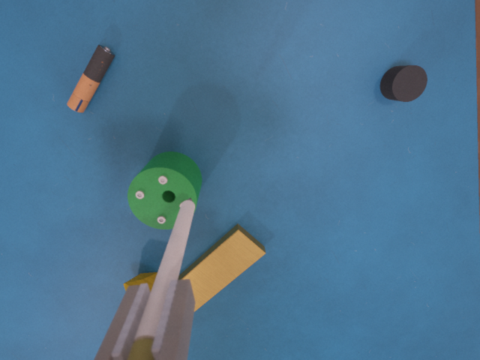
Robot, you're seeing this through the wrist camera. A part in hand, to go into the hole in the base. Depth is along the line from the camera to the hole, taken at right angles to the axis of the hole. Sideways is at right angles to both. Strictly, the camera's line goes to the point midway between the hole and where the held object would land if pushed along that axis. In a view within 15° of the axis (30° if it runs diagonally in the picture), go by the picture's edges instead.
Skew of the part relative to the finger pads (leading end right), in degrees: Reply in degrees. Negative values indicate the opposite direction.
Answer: -0.3
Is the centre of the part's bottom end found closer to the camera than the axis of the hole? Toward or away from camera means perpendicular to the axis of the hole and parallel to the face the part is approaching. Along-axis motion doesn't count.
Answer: yes
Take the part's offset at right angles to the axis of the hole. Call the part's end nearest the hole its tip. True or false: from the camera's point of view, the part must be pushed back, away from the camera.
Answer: True
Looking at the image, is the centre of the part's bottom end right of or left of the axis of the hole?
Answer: right
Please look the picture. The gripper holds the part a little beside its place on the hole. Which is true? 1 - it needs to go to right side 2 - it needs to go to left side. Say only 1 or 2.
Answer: 2
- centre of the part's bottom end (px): (190, 198)
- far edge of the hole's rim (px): (166, 202)
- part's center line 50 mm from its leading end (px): (175, 249)
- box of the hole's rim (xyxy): [162, 190, 175, 202]
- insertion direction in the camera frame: [-0.03, -0.37, 0.93]
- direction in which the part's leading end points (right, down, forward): [-0.04, -0.36, 0.93]
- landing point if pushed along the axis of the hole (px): (193, 189)
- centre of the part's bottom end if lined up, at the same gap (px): (164, 206)
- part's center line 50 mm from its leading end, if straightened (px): (174, 249)
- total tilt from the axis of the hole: 0.3°
